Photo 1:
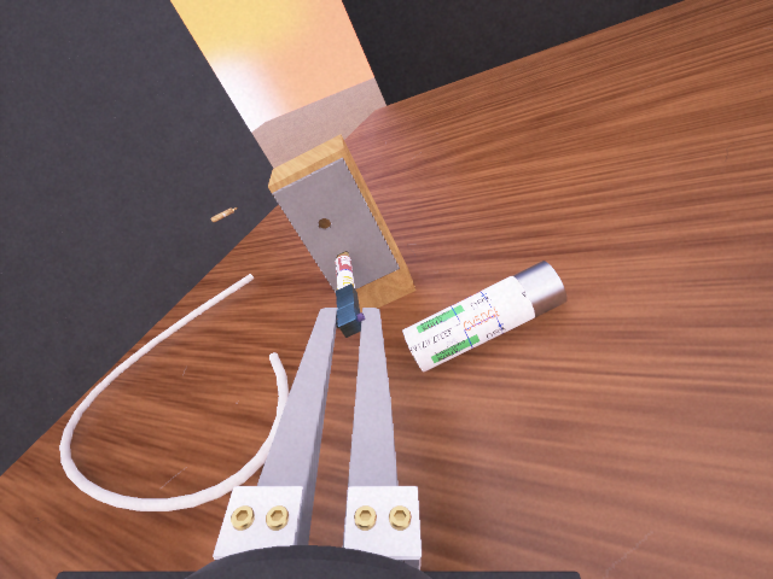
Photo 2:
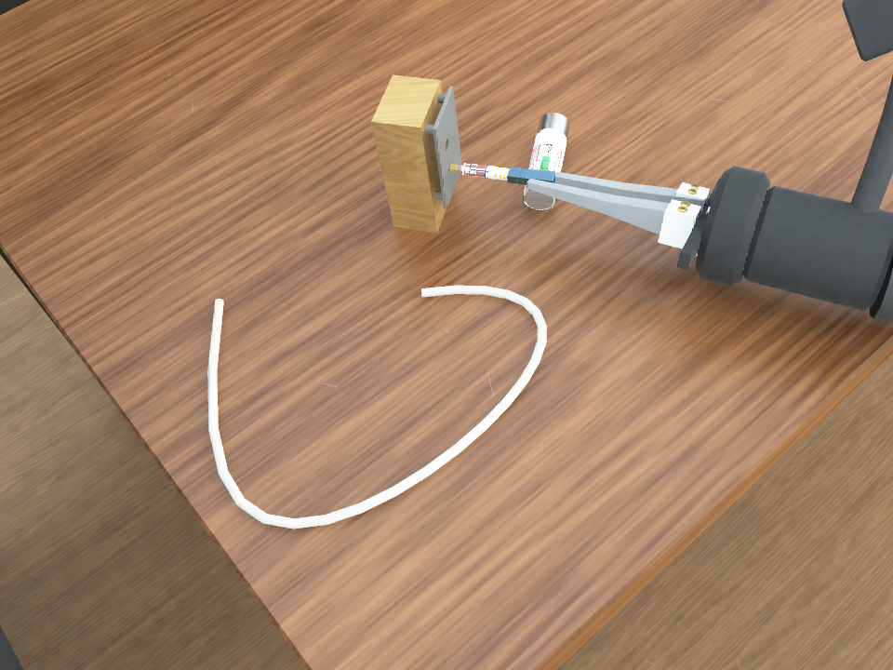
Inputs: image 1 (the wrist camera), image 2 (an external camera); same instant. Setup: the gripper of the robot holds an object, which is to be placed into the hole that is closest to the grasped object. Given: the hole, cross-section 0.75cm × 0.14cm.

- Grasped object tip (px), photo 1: [342, 254]
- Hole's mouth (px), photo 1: [342, 254]
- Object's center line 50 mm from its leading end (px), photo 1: [348, 308]
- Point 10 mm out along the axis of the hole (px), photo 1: [343, 263]
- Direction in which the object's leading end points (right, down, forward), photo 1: [-0.13, -0.52, 0.85]
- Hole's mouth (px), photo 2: [449, 167]
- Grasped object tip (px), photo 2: [450, 167]
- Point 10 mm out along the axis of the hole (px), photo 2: [465, 169]
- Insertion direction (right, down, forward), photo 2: [-0.96, -0.17, 0.23]
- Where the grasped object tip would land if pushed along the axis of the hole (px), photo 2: [449, 166]
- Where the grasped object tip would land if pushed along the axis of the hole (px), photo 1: [342, 254]
